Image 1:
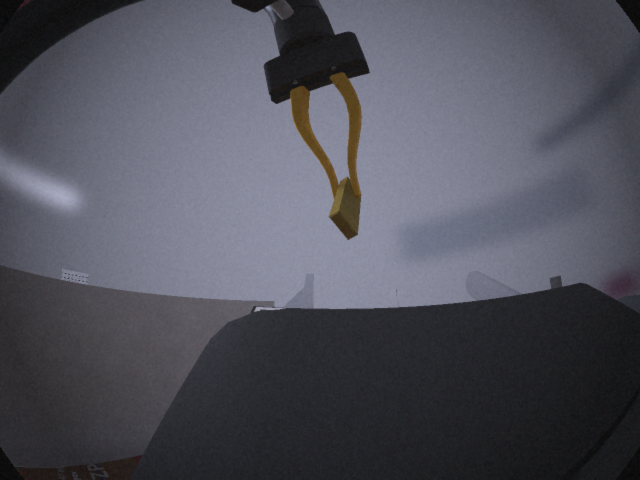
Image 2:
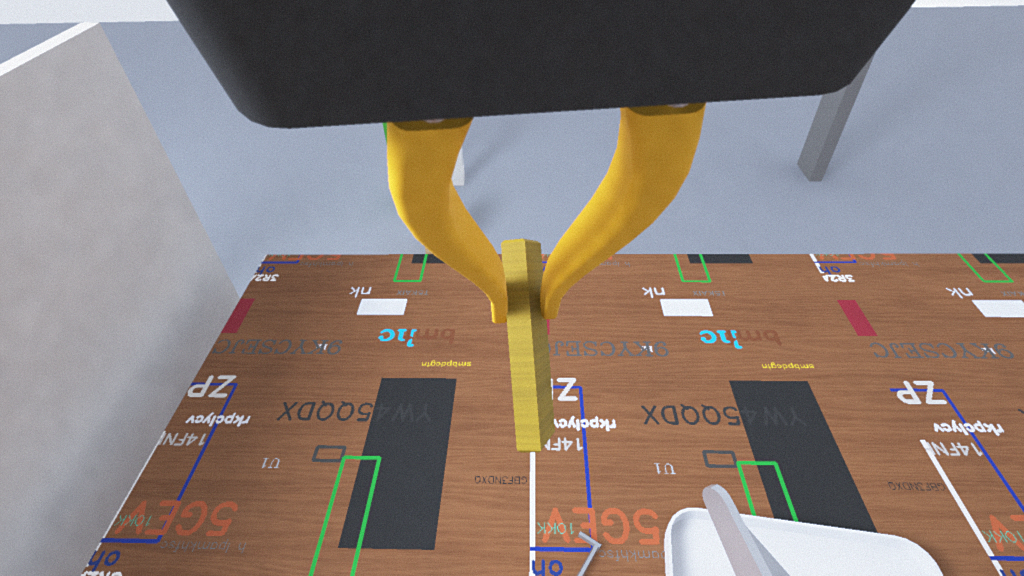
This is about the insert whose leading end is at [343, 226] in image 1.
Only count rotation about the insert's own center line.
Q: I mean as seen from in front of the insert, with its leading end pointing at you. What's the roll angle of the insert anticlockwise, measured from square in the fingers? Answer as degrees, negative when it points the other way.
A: 20
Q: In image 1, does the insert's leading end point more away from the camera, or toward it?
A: toward
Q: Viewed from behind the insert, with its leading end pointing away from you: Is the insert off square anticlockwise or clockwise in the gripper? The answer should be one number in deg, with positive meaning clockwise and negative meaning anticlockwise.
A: 20
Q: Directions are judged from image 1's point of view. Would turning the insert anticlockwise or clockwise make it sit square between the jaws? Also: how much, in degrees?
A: 20° clockwise
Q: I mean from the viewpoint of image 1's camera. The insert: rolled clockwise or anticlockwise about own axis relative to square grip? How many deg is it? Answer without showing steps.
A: 20° anticlockwise
